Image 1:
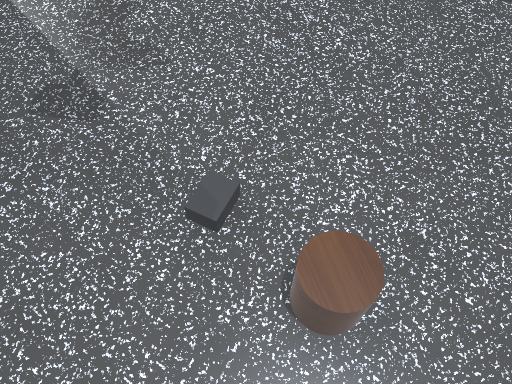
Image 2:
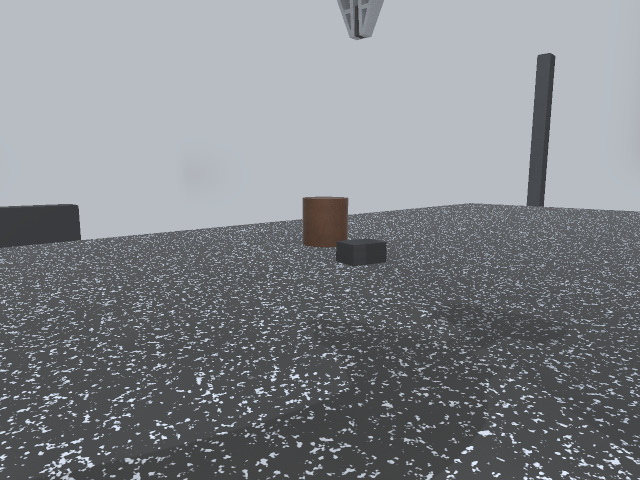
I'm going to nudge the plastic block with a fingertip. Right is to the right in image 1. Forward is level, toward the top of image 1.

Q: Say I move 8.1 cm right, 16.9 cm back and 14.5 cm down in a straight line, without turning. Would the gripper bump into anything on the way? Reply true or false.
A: false
